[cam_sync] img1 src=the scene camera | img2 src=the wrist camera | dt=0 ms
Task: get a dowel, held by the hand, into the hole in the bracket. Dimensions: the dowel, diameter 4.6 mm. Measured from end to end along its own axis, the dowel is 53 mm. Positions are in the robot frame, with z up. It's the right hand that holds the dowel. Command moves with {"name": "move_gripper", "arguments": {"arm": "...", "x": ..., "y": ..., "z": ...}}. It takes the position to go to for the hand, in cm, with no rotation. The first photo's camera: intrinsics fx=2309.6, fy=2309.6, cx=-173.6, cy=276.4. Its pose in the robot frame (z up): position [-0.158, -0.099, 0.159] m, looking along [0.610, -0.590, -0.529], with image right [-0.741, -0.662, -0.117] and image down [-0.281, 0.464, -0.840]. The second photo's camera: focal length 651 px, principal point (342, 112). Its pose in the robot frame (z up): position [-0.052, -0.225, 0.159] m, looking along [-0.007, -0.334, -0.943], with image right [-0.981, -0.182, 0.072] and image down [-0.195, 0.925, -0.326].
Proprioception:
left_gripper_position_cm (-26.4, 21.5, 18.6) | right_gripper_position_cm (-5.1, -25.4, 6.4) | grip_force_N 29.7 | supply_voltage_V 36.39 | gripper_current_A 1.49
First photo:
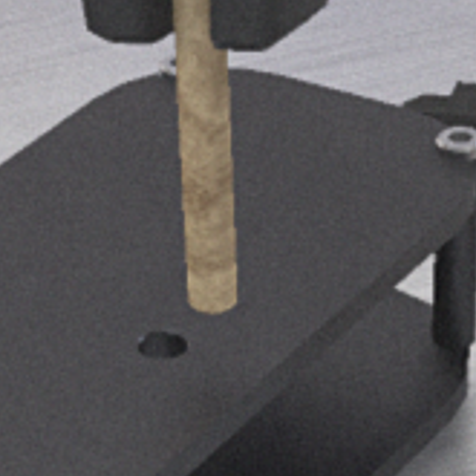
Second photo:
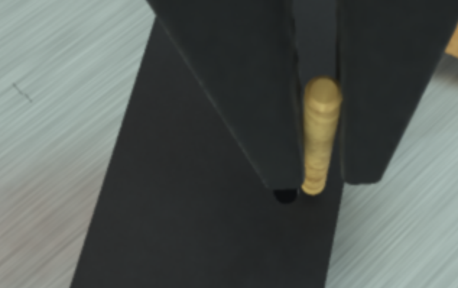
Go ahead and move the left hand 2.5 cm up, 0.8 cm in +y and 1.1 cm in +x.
{"name": "move_gripper", "arguments": {"arm": "left", "x": -25.3, "y": 22.3, "z": 21.1}}
